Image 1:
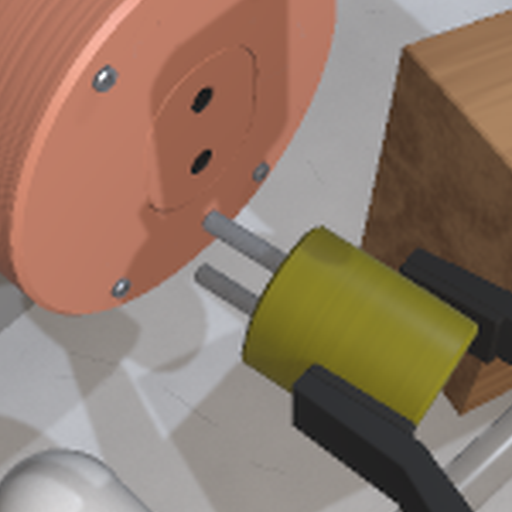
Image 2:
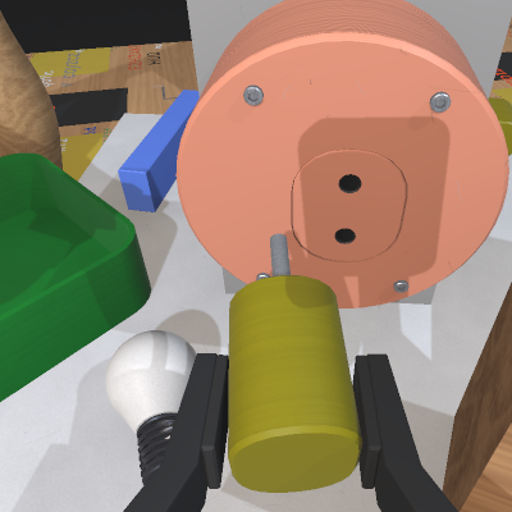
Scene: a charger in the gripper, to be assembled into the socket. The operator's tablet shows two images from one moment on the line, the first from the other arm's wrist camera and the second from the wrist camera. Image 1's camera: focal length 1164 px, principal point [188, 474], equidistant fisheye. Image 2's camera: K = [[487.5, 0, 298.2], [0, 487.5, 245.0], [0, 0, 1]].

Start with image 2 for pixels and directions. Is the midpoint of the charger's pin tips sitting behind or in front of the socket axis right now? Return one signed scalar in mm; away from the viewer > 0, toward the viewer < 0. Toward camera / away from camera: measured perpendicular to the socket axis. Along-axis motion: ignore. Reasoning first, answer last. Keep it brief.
Image 2: leading end at [278, 262], socket at [347, 211]
Image 1: leading end at [202, 246], socket at [202, 131]
Let g be the gap along the axis, d the offset away from image 2's camera, and s the offset to the right in image 2
s ≈ -18.2 mm
In image 2 it looks 13.5 mm out along the axis: 0.61 g + 0.79 d + 0.08 s = 13.5
In image 1 it looks 13.0 mm out along the axis: 0.89 g + 0.37 d + 0.26 s = 13.0
Solving: g = 17.8 mm, d = 5.2 mm
So: 5.2
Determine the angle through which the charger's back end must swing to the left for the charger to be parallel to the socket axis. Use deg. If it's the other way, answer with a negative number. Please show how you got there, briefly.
Leading end at [278, 262]
50 mm back along its center line: [294, 448]
If it were straight, that would be at [254, 438]
The difference has a component of 40.2 px to the right
At about 5.04 px/mm, that's 40.2 / 5.04 = 8.0 mm
Its back end leans asin(8.0 / 50) = 9° that way, so its leading end points to the left
So: 9
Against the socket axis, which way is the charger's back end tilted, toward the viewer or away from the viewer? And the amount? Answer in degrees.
5° away
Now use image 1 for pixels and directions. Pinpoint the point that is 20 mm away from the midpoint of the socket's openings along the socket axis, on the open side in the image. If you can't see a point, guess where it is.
[276, 184]
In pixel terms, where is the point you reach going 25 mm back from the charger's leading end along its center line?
[310, 313]
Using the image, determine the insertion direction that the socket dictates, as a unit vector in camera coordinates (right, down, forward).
[-0.72, -0.63, 0.29]
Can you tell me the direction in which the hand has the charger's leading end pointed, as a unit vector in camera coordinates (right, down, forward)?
[-0.82, -0.55, 0.15]
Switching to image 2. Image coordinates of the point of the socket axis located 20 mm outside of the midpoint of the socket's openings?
[348, 258]
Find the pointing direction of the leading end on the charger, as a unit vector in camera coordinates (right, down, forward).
[-0.09, -0.73, 0.68]
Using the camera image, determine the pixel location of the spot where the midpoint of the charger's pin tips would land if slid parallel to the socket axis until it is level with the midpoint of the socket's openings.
[284, 222]
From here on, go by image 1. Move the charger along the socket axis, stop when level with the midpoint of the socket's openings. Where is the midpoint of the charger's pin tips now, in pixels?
[139, 197]
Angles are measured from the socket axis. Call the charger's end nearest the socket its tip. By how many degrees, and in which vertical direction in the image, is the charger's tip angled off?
5° down
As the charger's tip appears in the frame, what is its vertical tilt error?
Tip tilted down
